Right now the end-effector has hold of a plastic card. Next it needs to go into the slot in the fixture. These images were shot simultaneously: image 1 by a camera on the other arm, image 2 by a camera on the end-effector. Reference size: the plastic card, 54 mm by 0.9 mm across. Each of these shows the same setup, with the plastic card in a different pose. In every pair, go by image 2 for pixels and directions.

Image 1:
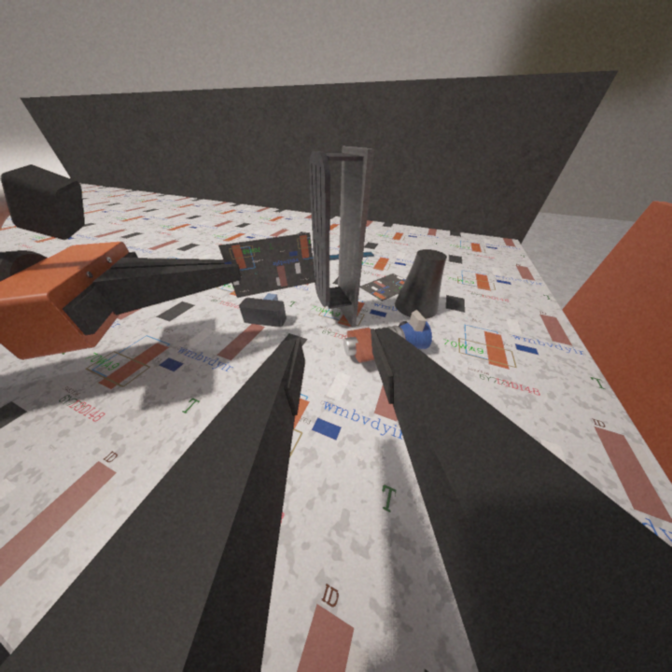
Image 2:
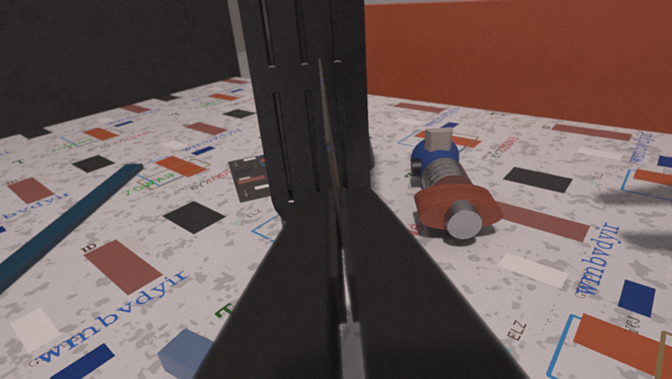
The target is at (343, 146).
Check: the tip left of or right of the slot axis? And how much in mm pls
5.5 mm left
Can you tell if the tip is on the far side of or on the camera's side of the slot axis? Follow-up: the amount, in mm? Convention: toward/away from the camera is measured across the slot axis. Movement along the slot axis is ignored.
15.9 mm to the camera's side
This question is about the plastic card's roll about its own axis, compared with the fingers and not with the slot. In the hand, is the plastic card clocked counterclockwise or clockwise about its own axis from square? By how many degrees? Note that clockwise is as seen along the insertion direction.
0 deg
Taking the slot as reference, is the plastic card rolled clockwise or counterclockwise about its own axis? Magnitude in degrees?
4 deg counterclockwise
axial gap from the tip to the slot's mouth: 8.4 mm

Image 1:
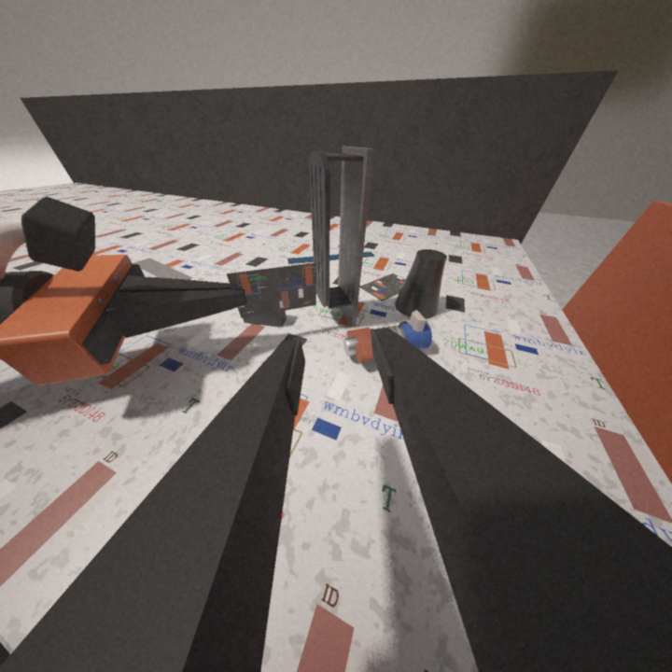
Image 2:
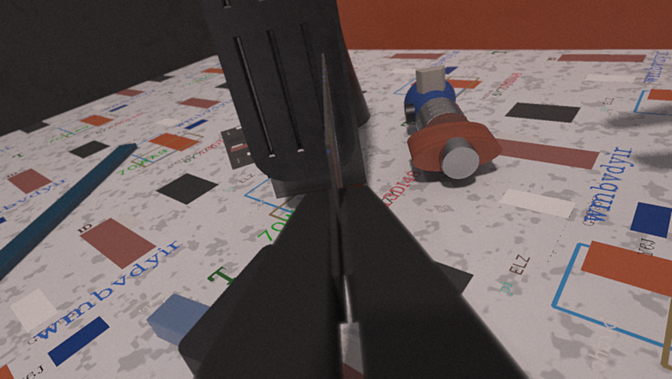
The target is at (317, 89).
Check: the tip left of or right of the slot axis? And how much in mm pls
5.9 mm right
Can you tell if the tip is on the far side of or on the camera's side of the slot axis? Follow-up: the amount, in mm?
9.3 mm to the far side
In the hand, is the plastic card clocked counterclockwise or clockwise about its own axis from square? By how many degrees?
0 deg
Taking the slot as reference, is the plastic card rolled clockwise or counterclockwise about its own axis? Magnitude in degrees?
3 deg clockwise
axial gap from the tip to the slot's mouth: 8.9 mm
